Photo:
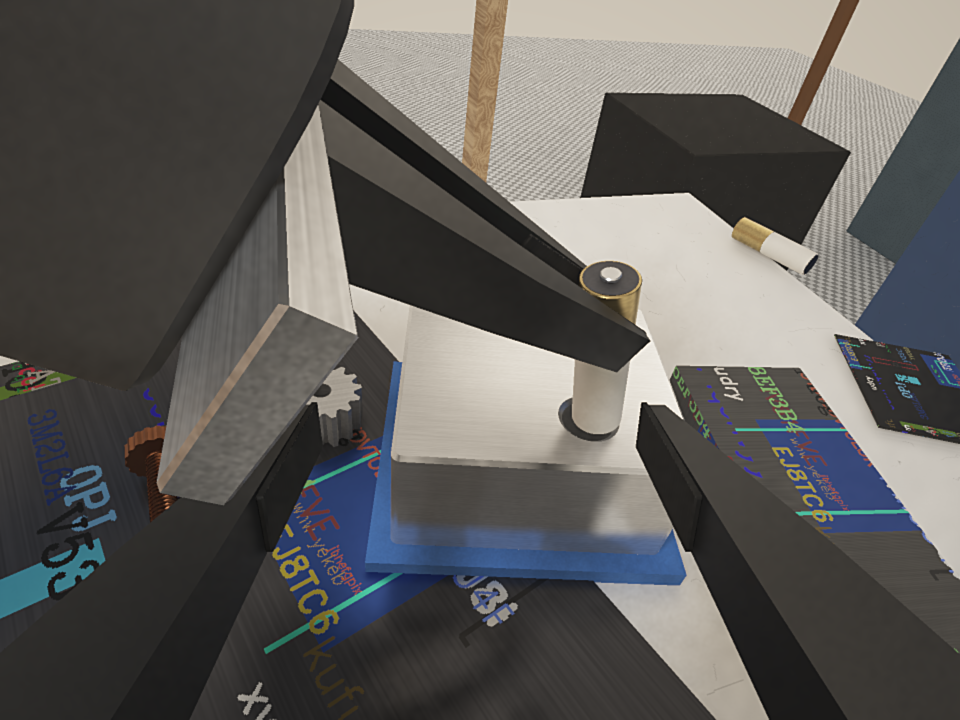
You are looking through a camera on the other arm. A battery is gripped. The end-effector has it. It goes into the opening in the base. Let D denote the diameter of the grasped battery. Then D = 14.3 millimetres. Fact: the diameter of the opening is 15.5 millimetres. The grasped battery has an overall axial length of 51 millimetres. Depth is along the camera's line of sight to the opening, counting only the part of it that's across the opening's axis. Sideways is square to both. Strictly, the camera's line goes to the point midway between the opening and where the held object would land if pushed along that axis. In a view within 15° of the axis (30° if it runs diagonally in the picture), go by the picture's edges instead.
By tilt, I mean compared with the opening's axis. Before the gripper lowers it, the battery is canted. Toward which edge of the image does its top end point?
Left
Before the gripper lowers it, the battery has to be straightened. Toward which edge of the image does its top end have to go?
Right
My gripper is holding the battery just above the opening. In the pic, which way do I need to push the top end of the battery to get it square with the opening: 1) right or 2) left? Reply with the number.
1
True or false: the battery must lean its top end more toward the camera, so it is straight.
False
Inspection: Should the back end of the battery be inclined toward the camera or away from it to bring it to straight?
The back end should be inclined 8° away from the camera.
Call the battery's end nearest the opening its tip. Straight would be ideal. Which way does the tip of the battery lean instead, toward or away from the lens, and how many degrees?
Away from the lens, 8°
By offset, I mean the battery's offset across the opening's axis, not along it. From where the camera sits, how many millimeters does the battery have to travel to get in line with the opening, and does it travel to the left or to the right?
1.9 mm, to the left
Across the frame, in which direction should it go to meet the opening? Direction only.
left
